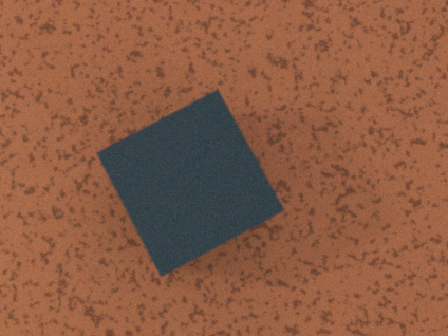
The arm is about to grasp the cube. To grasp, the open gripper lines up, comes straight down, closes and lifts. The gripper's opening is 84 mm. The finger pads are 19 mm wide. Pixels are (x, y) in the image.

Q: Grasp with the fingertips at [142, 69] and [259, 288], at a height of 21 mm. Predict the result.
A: It's held firmly, and lifts cleanly.
